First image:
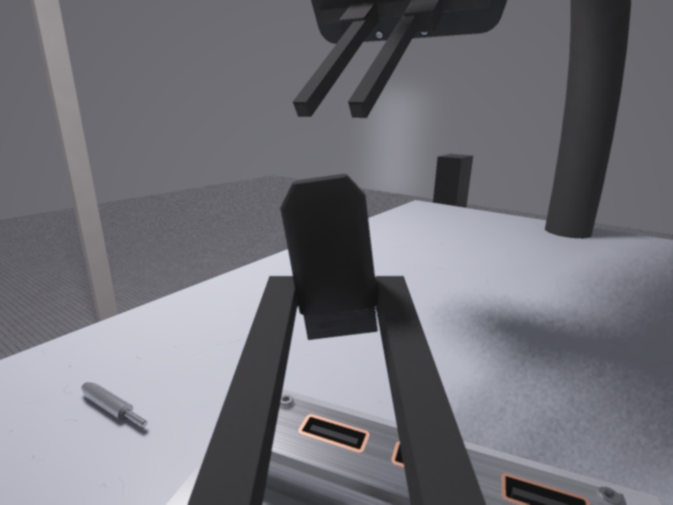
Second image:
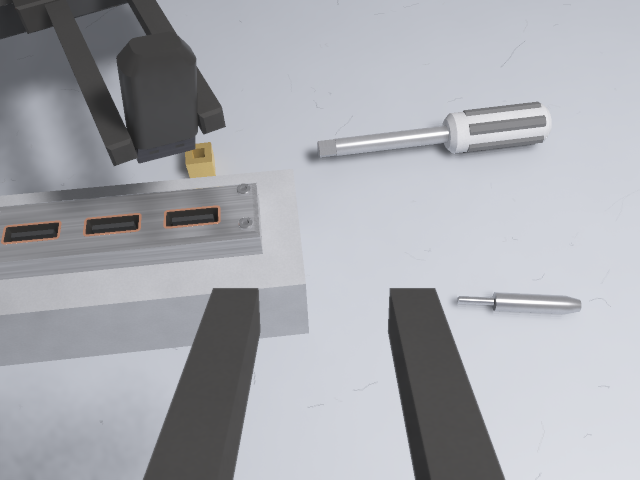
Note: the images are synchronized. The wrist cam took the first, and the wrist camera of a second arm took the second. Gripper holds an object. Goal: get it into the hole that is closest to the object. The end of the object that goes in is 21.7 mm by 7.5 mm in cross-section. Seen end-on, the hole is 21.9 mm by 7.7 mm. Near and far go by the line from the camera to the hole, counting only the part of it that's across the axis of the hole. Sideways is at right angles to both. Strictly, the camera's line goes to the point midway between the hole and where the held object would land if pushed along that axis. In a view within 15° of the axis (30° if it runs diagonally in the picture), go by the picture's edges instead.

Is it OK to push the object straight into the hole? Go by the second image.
No. Tilt the object's rear end 9° left, pivoting on its bottom. Roll it 21° clockwise, as seen from its rear end. Move the object 2.2 mm right and 1.3 mm toward the camera. Then slide it straight in.
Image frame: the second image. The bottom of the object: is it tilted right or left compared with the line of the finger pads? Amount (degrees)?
Left, 8°
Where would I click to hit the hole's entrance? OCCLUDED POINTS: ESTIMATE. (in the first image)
(333, 432)
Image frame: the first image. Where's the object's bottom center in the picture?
(342, 330)
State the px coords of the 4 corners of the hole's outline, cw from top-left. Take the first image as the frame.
(309, 416), (366, 433), (360, 450), (300, 431)
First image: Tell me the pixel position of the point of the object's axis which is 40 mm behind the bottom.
(323, 204)
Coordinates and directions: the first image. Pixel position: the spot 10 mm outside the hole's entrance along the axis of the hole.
(334, 409)
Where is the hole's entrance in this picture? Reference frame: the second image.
(192, 216)
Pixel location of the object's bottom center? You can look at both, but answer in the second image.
(164, 149)
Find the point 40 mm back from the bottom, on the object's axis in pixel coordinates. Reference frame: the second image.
(157, 62)
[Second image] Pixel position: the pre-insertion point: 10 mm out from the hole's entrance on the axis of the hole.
(187, 202)
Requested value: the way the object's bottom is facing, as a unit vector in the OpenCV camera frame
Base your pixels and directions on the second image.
[-0.15, 0.57, 0.81]
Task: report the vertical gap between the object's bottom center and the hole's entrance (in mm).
41.9 mm
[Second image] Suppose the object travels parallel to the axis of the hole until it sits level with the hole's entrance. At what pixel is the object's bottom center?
(186, 216)
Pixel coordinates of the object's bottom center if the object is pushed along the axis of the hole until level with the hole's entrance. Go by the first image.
(339, 435)
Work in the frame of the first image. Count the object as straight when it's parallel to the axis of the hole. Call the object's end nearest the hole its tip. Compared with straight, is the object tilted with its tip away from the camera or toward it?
It's tilted with its tip toward the camera.
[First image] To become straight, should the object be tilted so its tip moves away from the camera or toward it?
It should be tilted so its tip moves away from the camera.
